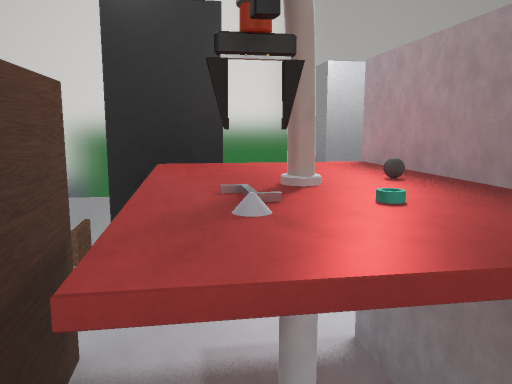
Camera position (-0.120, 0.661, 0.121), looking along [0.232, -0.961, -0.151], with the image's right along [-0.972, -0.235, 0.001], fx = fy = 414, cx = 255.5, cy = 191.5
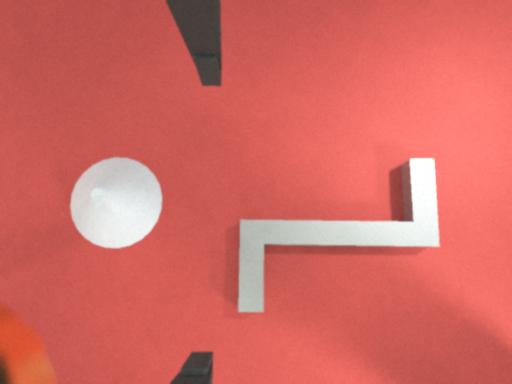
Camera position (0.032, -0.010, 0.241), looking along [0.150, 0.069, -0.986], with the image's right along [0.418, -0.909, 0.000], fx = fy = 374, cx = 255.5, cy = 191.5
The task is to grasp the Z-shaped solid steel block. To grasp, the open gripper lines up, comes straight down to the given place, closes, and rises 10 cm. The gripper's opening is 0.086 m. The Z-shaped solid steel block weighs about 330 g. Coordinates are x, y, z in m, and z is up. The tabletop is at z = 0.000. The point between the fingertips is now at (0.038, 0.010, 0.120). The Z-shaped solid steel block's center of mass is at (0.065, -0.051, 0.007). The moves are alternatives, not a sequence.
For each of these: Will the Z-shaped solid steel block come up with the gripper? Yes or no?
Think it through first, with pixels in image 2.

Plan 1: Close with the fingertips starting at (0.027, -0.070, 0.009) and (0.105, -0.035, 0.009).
Open fingertips: (343, 305) and (339, 164)
Their height above the table: 0.009 m
Way in: clear.
The fingers overlap it by 0.006 m from their tips.
Width at the pads: 0.013 m
Once gripped, the pads press on it head-on.
Weight: about 330 g
Center of mass: (336, 233), 0.003 m horizontally from the middle of where it's gripped
The pads can hold that.
Answer: Yes

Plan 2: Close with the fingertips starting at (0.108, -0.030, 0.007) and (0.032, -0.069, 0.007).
Open fingertips: (332, 158) and (343, 296)
Their height above the table: 0.007 m
Way in: clear.
The fingers overlap it by 0.007 m from their tips.
Width at the pads: 0.014 m
Once gripped, the pads press on it head-on.
Weight: about 330 g
Center of mass: (336, 233), 0.001 m horizontally from the middle of where it's gripped
The pads can hold that.
Answer: Yes

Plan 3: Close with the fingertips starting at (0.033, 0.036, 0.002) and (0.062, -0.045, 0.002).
Open fingertips: (190, 222) and (325, 234)
Their height above the table: 0.002 m
Way in: a finger hits the Z-shaped solid steel block at (331, 228).
Answer: No

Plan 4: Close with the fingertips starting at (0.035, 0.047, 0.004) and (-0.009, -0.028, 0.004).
Open fingertips: (176, 213) and (253, 329)
Their height above the table: 0.004 m
Way in: clear.
The fingers overlap it by 0.011 m from their tips.
They only catch its edge, so the first finger pushes it aside.
Answer: No

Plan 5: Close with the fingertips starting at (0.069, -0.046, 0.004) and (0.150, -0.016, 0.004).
Open fingertips: (332, 225) and (337, 96)
Their height above the table: 0.004 m
Way in: a finger hits the Z-shaped solid steel block at (340, 226).
Answer: No
